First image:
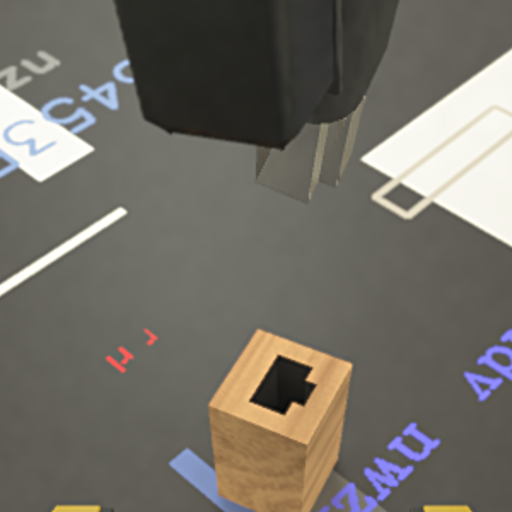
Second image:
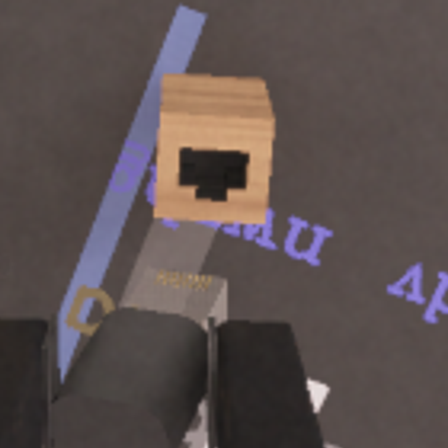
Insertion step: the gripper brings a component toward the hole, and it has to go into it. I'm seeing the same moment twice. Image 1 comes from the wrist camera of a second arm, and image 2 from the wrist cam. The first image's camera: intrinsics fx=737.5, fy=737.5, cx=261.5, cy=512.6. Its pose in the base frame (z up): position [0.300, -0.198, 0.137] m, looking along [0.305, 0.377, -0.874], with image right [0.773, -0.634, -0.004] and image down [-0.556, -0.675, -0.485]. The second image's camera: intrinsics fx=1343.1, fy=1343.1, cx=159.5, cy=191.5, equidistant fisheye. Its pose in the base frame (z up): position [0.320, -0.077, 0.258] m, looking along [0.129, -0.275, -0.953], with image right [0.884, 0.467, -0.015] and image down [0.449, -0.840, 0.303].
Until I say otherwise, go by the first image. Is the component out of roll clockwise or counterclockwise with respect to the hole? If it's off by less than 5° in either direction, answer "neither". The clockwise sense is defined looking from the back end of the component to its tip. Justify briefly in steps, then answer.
Across its tip, its midline runs from (266, 140) to (334, 168)
Matched to the hole, that would run from (267, 138) to (333, 170)
So it's rolled about 3° counterclockwise
=> neither
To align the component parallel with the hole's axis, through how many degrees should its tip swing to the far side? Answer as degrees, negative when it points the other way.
-18
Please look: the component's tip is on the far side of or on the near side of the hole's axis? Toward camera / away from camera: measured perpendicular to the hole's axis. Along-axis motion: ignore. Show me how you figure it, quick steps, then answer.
The first image: tip at (300, 154), hole at (281, 384)
The second image: tip at (188, 292), hole at (213, 169)
Let g be the gap along the axis, d the offset away from the first image's camera, and s the offset to the right in the first image
s ≈ 1.5 mm
In the first image it looks 26.8 mm out along the axis: 0.63 g + 0.78 d - 0.01 s = 26.8
In the second image it looks -5.0 mm across the axis (right is positive): 0.97 d + 0.26 s = -5.0
Solving: g = 49.4 mm, d = -5.6 mm
=> Near side
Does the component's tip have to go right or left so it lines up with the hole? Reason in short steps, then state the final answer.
Tip at (300, 154), hole at (281, 384)
Gap along the axis ≈ 49.6 mm
Pushed straight in, it lands at (288, 409)
Its miss has a component of 8.4 px right
Scale that way ≈ 5.59 px/mm
Offset = 8.4 / 5.59 = 1.5 mm
=> Left
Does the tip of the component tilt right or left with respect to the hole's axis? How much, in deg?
Left, 3°
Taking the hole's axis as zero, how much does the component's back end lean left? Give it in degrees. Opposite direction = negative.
-3
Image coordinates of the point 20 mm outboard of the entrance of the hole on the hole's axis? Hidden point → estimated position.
(283, 303)
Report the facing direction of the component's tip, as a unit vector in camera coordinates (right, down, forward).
[-0.04, 0.18, 0.98]
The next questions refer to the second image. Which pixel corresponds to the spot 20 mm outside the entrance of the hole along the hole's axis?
(216, 204)
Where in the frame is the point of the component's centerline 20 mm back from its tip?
(145, 369)
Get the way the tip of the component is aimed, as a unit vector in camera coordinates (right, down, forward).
[0.29, -0.44, 0.85]
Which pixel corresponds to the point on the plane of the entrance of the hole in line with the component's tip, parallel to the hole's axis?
(186, 187)
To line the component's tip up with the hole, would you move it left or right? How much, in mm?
Right, 4.9 mm
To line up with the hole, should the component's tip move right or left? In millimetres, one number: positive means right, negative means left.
4.9
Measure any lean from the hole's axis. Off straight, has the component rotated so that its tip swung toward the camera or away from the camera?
Toward the camera
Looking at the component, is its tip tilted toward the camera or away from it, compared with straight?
toward
